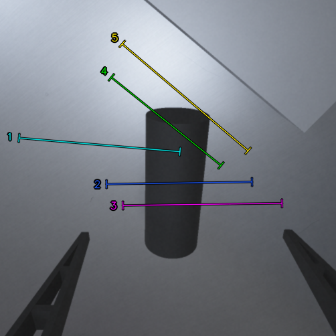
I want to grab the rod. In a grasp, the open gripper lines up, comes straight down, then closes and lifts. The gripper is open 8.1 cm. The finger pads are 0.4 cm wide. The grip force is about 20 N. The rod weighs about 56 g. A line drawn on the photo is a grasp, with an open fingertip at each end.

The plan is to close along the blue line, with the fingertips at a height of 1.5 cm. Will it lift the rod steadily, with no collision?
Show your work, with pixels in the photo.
Open fingertips: (106, 184) and (252, 181)
Way in: clear.
The fingers overlap it by 1.7 cm from their tips.
Width at the pads: 3.1 cm
Once gripped, the pads press on it head-on.
Weight: about 56 g
Center of mass: (173, 184), 0.0 cm horizontally from the middle of where it's gripped
The pads can hold that.
Answer: Yes
